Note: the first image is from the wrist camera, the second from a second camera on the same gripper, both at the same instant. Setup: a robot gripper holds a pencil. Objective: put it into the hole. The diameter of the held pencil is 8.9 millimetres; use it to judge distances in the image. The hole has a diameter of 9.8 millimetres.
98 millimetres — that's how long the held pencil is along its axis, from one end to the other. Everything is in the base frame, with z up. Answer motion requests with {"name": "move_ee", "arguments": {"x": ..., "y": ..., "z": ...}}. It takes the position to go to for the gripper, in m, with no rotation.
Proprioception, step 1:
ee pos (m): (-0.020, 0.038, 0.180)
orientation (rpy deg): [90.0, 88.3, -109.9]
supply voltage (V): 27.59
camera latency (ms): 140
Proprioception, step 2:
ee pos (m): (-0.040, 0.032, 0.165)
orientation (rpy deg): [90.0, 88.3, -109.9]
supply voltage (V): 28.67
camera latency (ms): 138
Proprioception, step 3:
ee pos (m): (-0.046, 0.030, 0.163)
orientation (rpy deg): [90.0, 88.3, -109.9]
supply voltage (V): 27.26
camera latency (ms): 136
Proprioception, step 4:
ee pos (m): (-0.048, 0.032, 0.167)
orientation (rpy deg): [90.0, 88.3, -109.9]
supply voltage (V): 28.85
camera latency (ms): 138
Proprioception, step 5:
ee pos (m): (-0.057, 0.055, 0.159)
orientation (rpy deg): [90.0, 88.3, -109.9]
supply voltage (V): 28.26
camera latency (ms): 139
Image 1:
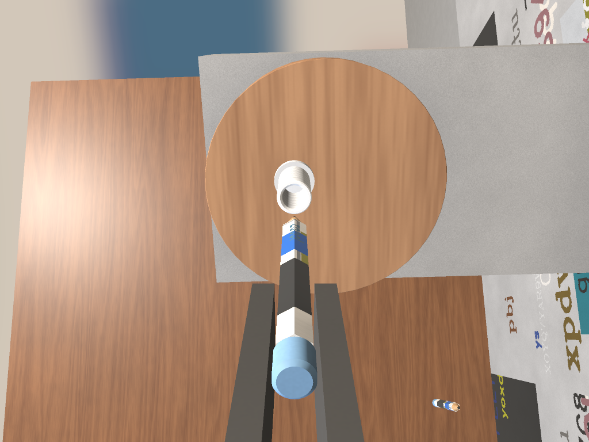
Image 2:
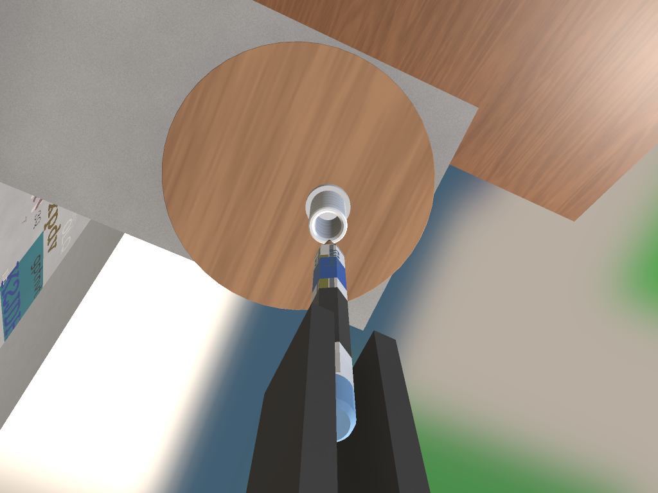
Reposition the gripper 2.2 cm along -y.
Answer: {"name": "move_ee", "arguments": {"x": -0.057, "y": 0.033, "z": 0.159}}
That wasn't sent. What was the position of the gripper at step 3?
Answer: (-0.046, 0.030, 0.163)
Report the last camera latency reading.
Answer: 139 ms
